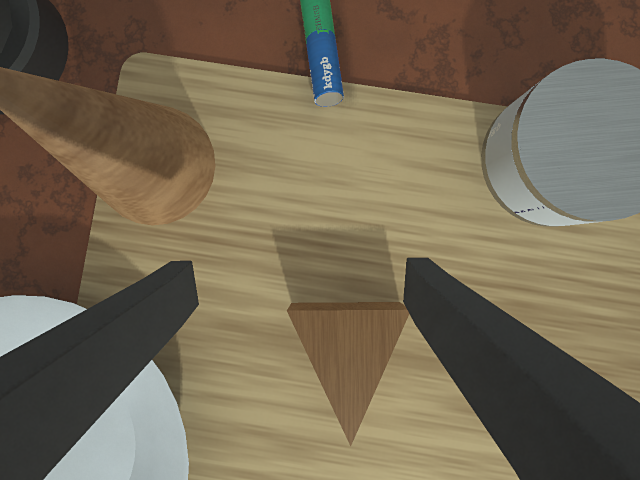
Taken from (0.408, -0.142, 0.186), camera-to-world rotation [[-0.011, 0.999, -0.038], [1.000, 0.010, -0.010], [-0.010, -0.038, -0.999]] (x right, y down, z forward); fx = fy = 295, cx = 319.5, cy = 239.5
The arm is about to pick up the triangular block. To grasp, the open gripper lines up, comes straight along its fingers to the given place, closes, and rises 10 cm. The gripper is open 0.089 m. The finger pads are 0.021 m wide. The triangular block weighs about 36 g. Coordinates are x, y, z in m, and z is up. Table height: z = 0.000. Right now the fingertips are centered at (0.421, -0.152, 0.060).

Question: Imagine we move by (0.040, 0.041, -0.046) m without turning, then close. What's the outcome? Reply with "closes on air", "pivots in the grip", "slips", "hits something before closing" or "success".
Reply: success

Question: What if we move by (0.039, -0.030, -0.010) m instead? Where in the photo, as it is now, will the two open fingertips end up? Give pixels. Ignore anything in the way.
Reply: (136, 367) and (331, 365)

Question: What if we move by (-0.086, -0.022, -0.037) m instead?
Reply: (188, 122) and (347, 120)
